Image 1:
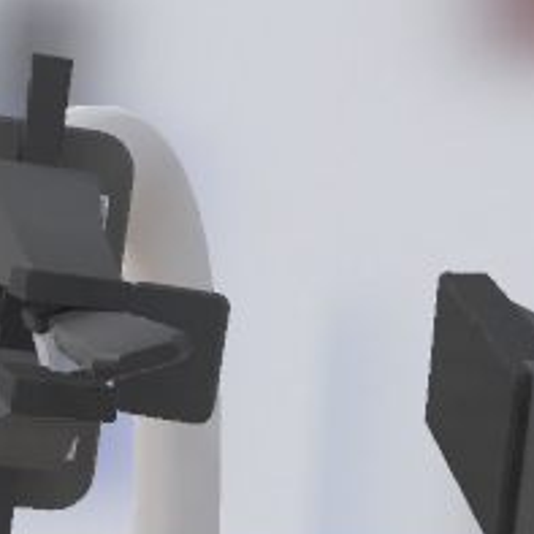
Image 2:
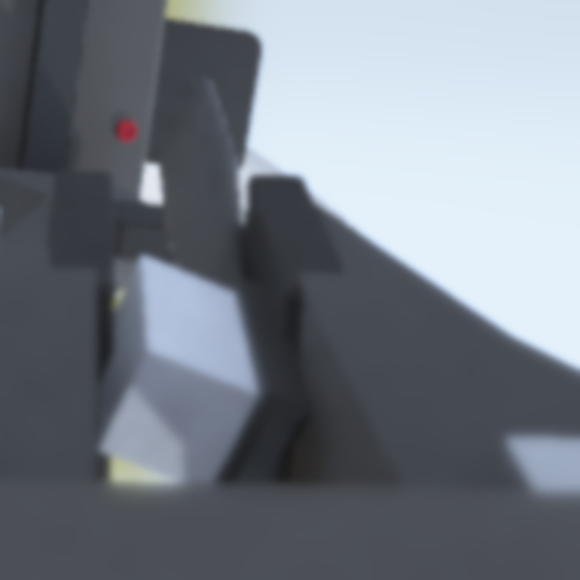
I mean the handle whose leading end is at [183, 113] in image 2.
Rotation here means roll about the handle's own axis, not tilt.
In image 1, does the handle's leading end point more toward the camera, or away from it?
Toward
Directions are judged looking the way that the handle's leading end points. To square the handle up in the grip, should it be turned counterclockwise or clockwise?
Counterclockwise
